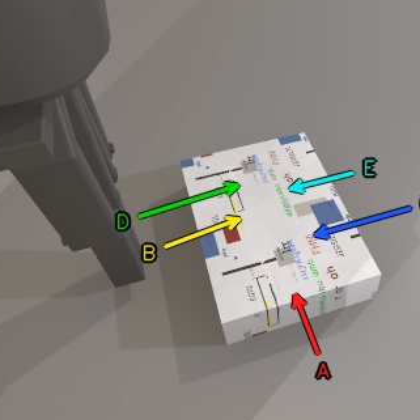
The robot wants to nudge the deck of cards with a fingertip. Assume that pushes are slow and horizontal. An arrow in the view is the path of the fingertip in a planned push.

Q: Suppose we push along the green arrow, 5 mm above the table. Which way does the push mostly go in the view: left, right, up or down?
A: right

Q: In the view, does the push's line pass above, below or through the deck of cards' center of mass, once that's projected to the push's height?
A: Above it

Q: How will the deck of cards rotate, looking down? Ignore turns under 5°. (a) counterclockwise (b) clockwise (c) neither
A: b
